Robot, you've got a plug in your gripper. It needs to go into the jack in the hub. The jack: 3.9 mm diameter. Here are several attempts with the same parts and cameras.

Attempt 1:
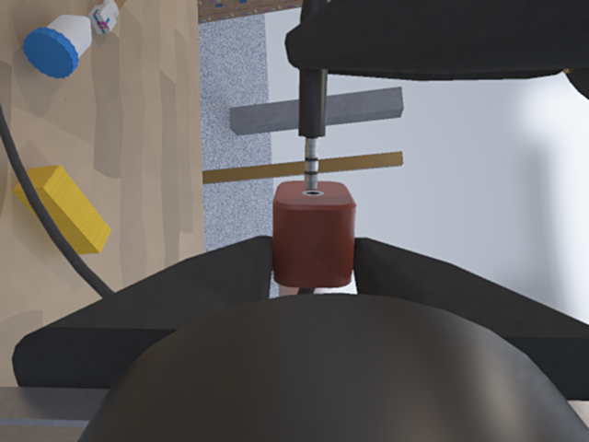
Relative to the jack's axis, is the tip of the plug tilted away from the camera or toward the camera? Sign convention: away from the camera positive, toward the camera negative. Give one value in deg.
0
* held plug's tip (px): (310, 189)
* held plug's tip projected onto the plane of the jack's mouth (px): (310, 199)

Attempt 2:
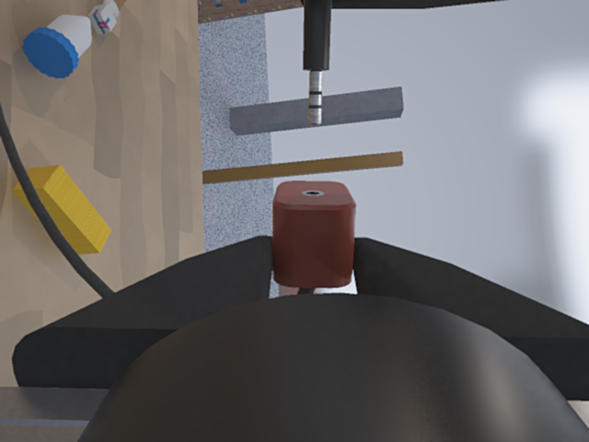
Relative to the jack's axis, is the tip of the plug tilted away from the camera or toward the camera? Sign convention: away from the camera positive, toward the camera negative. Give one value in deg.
0
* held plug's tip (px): (314, 124)
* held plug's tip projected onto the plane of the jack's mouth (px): (312, 193)

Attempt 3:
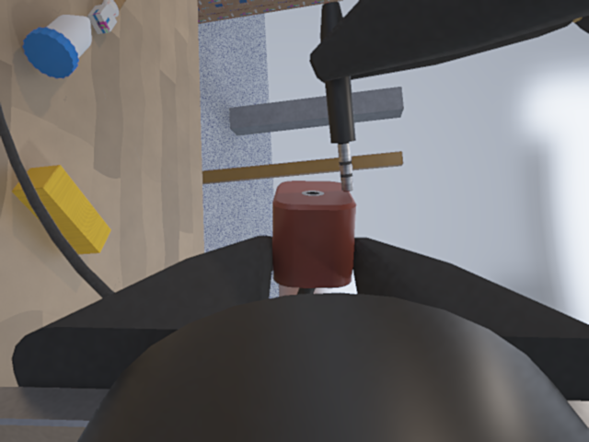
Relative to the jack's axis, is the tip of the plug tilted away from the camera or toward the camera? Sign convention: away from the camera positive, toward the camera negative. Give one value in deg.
-1
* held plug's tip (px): (347, 191)
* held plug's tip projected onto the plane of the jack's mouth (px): (347, 193)

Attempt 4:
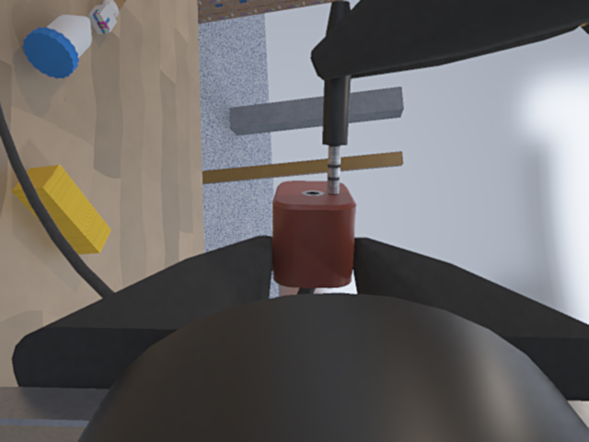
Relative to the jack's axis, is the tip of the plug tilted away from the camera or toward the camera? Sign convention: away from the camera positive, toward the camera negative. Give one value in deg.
0
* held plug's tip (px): (332, 194)
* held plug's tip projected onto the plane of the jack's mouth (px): (332, 194)

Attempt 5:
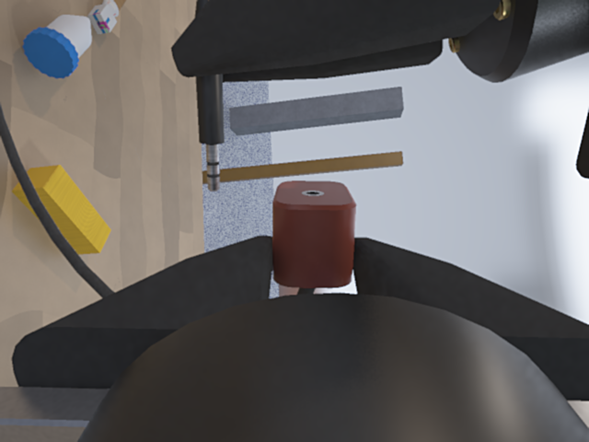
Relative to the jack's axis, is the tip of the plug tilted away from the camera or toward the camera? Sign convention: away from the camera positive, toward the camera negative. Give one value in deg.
4
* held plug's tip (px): (213, 190)
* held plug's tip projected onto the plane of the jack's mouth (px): (214, 191)

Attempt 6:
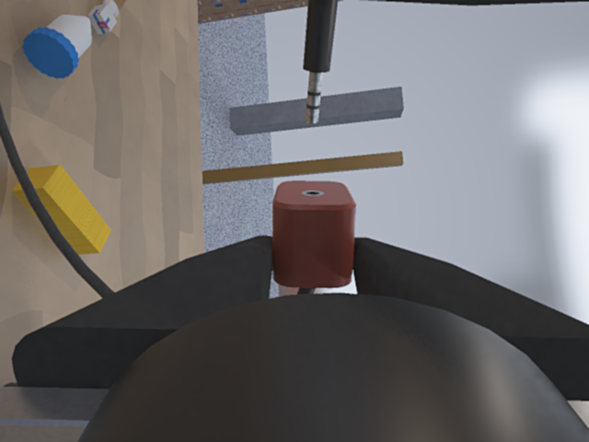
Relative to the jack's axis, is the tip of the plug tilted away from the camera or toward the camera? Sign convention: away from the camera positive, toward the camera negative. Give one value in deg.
17
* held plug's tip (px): (311, 122)
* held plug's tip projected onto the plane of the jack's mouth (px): (309, 192)

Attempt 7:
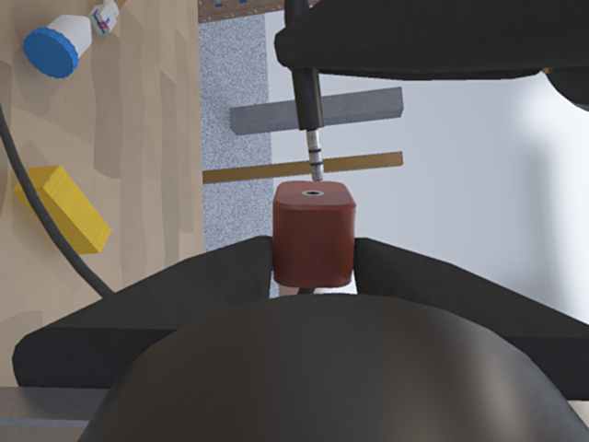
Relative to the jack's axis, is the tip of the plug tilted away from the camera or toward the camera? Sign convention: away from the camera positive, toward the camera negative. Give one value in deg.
0
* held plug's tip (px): (318, 180)
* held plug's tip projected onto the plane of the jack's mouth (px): (317, 196)

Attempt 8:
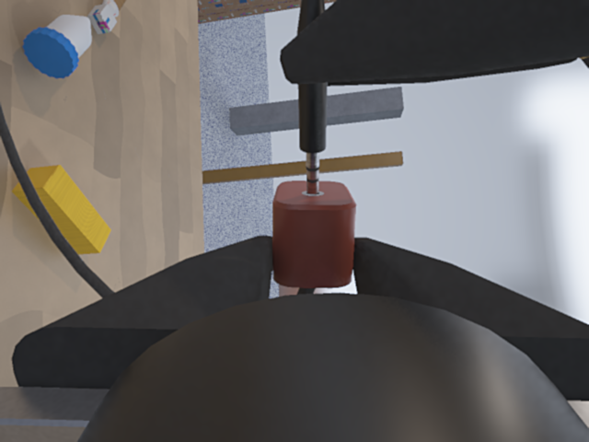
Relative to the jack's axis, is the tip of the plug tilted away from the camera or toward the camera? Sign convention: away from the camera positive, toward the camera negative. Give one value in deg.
20
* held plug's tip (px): (312, 192)
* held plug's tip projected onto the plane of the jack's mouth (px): (312, 194)
